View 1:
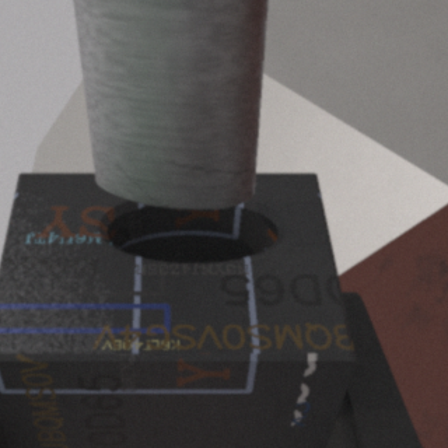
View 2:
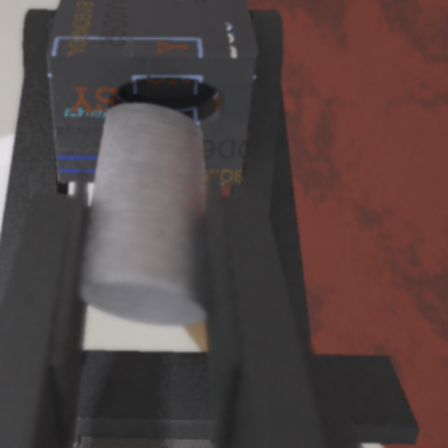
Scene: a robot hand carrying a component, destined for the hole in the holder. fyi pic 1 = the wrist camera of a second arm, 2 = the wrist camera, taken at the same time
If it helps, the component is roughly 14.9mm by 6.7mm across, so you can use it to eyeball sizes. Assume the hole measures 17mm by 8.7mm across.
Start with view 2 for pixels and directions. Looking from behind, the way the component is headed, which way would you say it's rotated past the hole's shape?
Clockwise.
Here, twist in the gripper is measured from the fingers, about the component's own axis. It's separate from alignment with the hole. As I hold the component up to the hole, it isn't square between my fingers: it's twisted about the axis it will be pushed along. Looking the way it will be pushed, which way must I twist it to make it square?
Counterclockwise
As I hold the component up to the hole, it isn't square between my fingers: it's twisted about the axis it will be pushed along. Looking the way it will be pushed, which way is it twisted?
Clockwise
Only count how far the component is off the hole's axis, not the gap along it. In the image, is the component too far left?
Yes
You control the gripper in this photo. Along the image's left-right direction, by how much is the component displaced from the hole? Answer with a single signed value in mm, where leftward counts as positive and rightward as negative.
+1.9 mm
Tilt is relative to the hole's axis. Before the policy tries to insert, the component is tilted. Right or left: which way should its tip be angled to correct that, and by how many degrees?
Left, 1.6 degrees
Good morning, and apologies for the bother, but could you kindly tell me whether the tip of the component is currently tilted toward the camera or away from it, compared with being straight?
Away
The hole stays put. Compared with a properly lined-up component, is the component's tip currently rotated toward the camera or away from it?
The tip is rotated 4.1° away from the camera.
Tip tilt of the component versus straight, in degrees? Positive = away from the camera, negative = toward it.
+4.1°
